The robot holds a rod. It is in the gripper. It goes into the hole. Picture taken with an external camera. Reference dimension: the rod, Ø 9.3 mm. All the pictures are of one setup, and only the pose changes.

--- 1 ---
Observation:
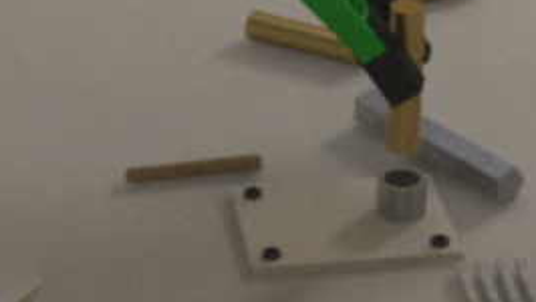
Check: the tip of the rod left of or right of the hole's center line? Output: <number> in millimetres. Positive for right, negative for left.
0.0
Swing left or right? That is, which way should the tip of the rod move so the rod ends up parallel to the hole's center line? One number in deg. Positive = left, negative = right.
0.0
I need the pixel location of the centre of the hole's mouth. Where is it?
[402, 178]
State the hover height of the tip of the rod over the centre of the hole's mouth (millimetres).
10.0 mm

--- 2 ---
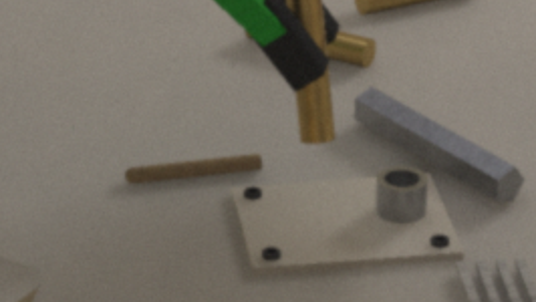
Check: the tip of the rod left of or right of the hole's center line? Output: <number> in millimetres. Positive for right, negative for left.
-22.8
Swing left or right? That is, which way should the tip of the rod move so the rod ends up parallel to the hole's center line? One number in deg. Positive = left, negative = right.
6.7
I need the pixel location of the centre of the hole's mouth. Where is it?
[402, 178]
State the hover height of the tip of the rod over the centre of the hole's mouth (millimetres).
24.6 mm

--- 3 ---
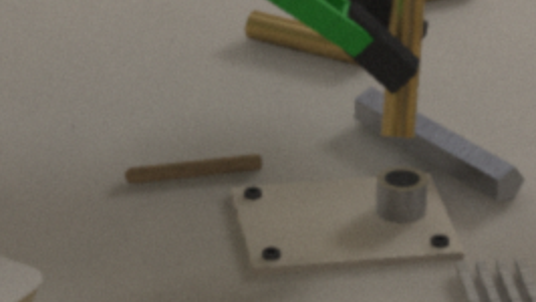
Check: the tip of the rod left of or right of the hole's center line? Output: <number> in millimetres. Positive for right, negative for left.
-1.6
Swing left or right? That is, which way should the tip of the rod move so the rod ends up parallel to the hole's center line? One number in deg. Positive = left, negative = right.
-2.5
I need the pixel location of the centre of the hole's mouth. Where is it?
[402, 178]
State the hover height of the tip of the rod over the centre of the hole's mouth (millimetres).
11.6 mm

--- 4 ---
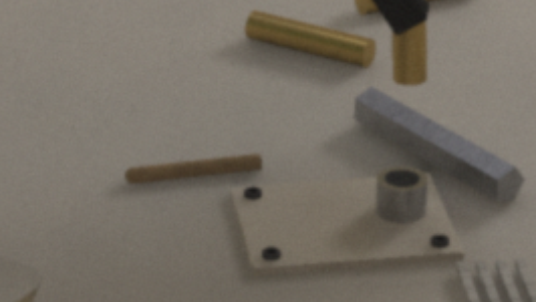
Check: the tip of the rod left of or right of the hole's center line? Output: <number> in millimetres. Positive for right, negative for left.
1.2
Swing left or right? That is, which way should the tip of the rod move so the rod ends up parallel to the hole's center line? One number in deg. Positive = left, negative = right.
2.5
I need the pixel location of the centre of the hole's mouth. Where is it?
[402, 178]
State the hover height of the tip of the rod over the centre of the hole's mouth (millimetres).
30.1 mm

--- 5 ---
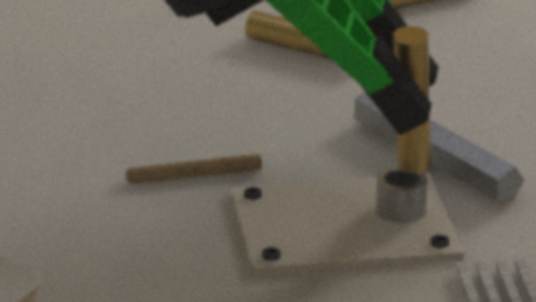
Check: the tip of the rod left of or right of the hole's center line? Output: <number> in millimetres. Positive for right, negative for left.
3.1
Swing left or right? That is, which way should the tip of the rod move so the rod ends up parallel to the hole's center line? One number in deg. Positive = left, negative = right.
2.8
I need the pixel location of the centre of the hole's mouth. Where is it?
[402, 178]
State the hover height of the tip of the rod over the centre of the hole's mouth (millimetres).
2.8 mm
